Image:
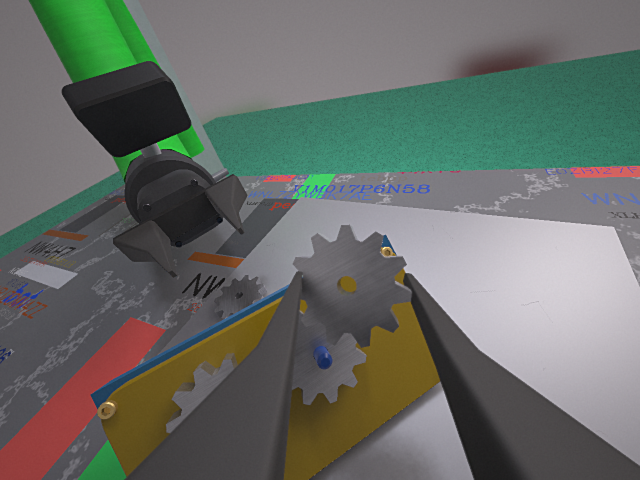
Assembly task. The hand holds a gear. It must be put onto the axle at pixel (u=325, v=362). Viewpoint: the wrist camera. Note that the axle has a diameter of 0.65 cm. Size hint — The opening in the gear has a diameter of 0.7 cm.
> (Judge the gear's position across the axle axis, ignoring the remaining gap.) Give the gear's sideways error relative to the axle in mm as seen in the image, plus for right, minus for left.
+7.0 mm
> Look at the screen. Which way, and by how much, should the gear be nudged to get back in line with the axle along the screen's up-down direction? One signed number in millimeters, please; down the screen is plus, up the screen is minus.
+32.8 mm
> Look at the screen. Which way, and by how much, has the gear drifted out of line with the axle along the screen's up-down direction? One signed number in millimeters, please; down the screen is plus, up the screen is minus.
-32.8 mm
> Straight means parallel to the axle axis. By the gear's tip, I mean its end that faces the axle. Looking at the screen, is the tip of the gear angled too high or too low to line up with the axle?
Too high
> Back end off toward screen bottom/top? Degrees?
Toward screen bottom, 5°
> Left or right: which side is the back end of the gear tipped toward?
Left
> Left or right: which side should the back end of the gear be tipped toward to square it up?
Right
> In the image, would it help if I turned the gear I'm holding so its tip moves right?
No
